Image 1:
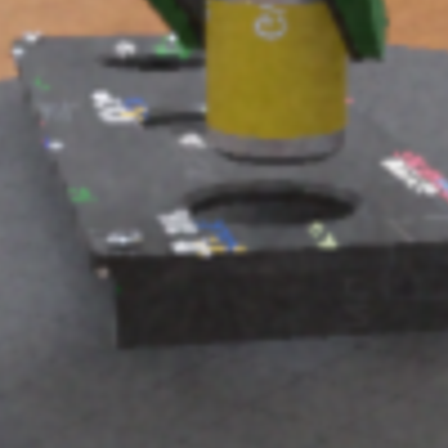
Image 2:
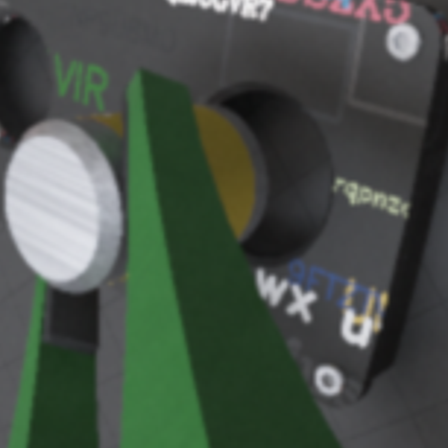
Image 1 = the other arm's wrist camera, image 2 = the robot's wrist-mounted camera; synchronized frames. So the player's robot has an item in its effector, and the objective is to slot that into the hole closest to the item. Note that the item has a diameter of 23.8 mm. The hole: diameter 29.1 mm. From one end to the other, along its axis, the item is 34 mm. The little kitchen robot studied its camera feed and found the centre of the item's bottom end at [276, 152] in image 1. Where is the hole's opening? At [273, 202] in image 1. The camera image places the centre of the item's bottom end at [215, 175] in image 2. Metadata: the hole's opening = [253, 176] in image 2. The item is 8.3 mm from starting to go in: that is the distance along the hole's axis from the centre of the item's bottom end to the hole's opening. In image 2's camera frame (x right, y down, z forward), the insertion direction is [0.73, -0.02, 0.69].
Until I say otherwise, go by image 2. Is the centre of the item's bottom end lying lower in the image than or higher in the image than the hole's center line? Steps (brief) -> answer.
Leading end at [215, 175], hole at [253, 176]
Gap along the axis ≈ 8.3 mm
Pushed straight in, it lands at [247, 168]
Its miss has a component of 8.4 px toward the top of the picture
Scale that way ≈ 5.87 px/mm
Offset = 8.4 / 5.87 = 1.4 mm
So: Higher

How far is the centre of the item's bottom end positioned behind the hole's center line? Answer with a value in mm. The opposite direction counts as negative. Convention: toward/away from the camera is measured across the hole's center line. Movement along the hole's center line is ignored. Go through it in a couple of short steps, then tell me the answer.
Image 2: leading end at [215, 175], hole at [253, 176]
Image 1: leading end at [276, 152], hole at [273, 202]
Let g be the gap along the axis, d the offset away from image 2's camera, and s the offset downward in image 2
s ≈ -1.4 mm
In image 2 it looks 5.8 mm out along the axis: 0.62 g + 0.78 d + 0.01 s = 5.8
In image 1 it looks 8.4 mm out along the axis: 0.97 g + 0.19 d - 0.15 s = 8.4
Solving: g = 8.3 mm, d = 0.9 mm
So: 0.9

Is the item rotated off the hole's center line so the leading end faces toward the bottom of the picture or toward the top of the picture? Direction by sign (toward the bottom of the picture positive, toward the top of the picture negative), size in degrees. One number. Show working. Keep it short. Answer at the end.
Leading end at [215, 175]
30 mm back along its center line: [74, 204]
If it were straight, that would be at [74, 204]
The difference has a component of 0.0 px toward the top of the picture
At about 7.26 px/mm, that's 0.0 / 7.26 = 0.0 mm
Its back end leans asin(0.0 / 30) = 0° that way
So: 0
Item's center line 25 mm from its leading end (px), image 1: [277, 8]
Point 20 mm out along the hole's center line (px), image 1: [273, 87]
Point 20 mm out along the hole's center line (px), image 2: [172, 194]
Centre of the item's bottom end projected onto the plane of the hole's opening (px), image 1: [276, 199]

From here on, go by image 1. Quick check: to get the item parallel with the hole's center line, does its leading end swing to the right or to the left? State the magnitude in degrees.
0°

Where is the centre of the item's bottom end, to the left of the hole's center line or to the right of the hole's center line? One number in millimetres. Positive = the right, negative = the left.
0.6
